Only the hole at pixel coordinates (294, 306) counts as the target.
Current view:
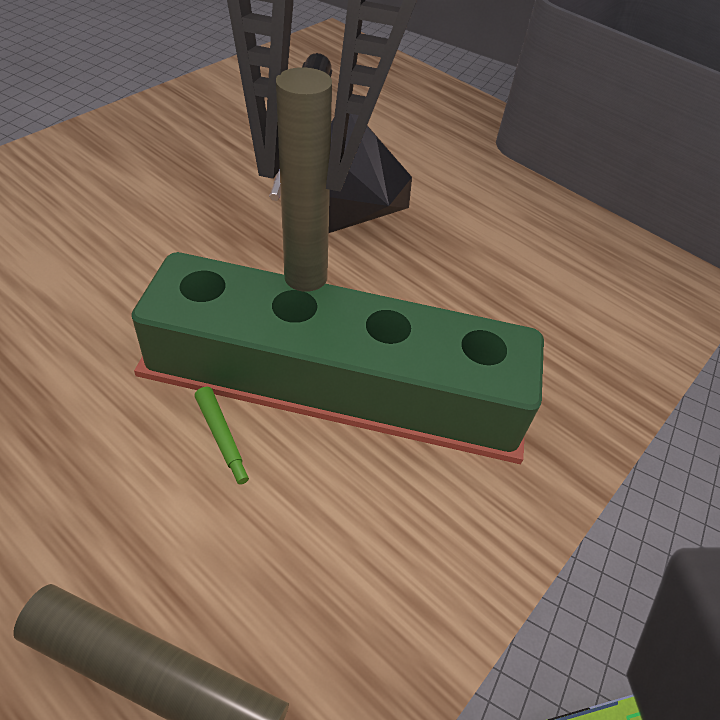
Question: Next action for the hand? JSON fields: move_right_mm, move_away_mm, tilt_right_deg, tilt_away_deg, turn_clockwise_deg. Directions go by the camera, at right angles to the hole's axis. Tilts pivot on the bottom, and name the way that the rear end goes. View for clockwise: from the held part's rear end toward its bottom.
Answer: {"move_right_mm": -3.6, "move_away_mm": -13.9, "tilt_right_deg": 2, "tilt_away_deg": -1, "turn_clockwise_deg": 0}
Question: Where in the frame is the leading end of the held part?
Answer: (306, 276)
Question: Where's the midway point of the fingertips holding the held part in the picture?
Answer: (302, 179)
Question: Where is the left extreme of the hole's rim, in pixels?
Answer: (271, 305)
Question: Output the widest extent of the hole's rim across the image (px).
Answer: 45 px
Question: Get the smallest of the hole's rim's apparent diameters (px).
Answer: 32 px
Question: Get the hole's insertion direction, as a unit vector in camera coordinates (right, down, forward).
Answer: [-0.09, 0.63, 0.77]
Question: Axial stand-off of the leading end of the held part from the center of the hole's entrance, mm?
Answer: 0.4 mm
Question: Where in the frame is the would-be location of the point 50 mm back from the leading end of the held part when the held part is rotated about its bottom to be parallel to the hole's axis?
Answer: (309, 150)
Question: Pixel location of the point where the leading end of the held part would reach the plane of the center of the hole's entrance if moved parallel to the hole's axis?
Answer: (305, 277)
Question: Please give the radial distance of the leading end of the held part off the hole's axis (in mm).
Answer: 14.4 mm
